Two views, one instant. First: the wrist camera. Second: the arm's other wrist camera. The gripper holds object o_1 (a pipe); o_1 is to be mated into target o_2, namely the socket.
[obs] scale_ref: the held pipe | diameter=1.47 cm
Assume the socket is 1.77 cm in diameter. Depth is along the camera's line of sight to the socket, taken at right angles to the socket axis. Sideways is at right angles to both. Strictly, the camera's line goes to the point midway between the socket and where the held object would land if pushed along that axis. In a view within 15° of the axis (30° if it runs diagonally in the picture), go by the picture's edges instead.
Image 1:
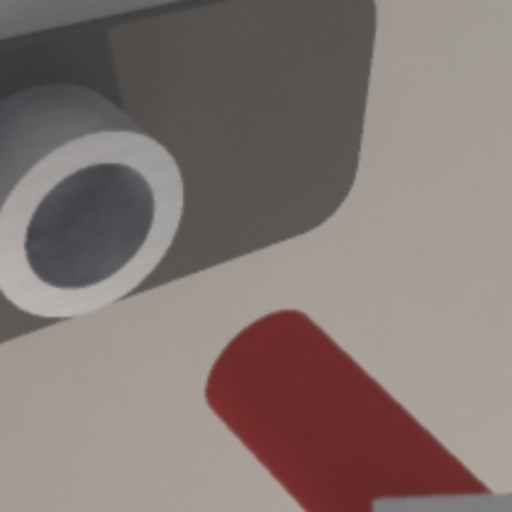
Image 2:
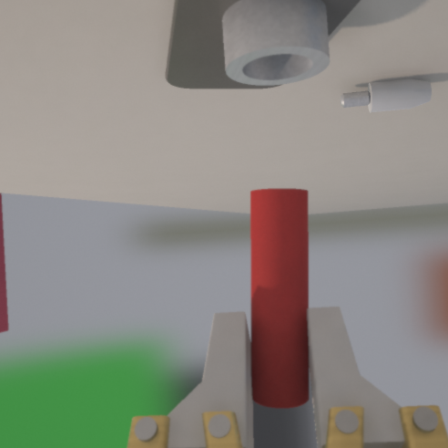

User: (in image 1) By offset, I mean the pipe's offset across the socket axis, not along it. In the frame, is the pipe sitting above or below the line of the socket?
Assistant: Above
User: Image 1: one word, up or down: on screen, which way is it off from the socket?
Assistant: up
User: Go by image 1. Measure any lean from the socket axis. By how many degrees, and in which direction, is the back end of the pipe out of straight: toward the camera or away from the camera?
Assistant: 3°, away from the camera
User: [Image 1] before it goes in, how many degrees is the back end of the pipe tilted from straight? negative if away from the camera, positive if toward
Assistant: -3°
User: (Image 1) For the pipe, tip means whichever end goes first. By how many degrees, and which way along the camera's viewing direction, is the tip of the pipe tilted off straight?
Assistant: 3° toward the camera
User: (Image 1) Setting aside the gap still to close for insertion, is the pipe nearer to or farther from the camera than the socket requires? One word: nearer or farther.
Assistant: farther
